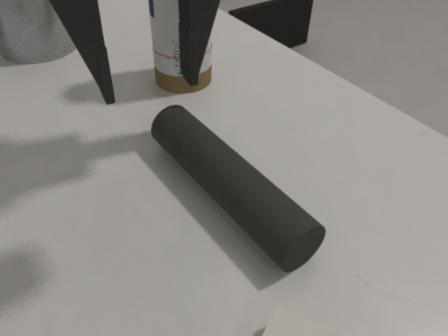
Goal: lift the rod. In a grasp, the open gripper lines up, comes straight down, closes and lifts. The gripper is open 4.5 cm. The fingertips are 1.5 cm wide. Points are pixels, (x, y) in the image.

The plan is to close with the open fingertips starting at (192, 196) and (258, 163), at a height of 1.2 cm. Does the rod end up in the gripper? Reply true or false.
true
